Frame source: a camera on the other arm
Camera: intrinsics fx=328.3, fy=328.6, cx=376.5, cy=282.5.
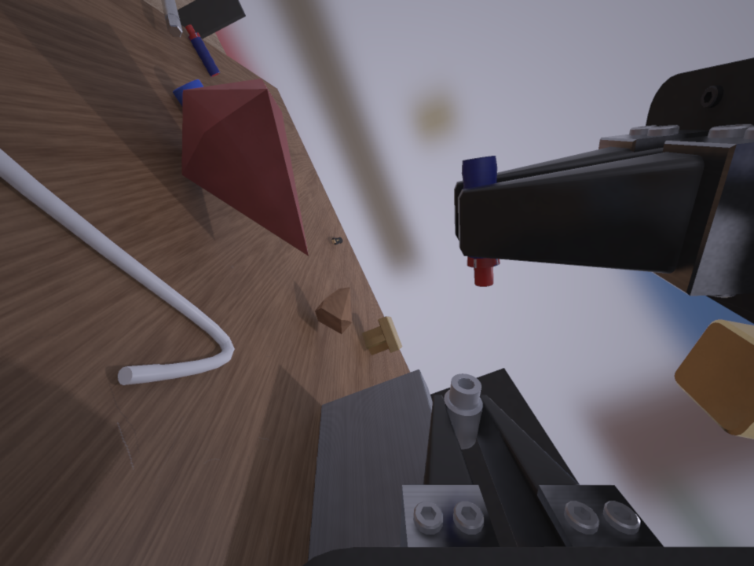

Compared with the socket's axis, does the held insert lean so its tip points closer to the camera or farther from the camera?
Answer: closer
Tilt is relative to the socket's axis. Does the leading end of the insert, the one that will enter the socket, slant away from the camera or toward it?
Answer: toward
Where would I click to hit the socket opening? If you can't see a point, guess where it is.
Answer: x=466, y=383
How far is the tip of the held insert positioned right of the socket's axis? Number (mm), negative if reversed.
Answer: +0.5
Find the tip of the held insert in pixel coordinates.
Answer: x=484, y=284
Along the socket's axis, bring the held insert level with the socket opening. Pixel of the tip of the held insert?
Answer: x=466, y=389
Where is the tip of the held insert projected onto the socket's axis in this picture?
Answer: x=482, y=280
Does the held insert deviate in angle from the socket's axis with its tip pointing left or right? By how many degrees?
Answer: right, 11°
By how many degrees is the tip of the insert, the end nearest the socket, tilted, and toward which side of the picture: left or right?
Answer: 11° to the right
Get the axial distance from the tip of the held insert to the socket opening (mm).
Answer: 37.2 mm
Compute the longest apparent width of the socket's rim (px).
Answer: 17 px
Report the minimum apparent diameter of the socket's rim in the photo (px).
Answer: 11 px
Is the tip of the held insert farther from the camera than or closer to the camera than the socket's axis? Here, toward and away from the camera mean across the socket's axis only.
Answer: closer
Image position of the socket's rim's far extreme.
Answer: x=466, y=378
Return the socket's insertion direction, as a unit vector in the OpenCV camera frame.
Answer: [-0.01, 0.90, 0.43]
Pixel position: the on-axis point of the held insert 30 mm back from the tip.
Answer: x=479, y=168
